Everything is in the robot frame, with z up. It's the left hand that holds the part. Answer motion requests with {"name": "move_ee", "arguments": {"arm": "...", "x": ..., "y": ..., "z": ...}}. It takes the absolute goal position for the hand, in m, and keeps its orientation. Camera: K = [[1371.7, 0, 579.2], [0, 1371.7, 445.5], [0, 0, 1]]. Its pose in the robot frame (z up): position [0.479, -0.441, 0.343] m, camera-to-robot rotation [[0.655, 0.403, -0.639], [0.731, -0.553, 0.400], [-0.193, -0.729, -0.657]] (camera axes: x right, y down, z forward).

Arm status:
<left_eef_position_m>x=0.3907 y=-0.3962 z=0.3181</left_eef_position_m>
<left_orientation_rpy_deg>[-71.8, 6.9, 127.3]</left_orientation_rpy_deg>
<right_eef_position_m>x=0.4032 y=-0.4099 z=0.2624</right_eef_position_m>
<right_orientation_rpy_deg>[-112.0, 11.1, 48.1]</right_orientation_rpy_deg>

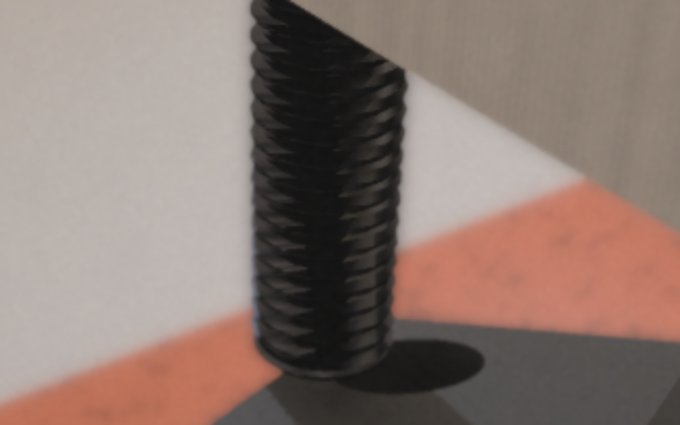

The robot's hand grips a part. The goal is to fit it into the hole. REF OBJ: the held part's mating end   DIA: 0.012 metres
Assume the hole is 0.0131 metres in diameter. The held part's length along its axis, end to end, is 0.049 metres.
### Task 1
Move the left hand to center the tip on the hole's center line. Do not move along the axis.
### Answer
{"name": "move_ee", "arguments": {"arm": "left", "x": 0.3964, "y": -0.3915, "z": 0.3172}}
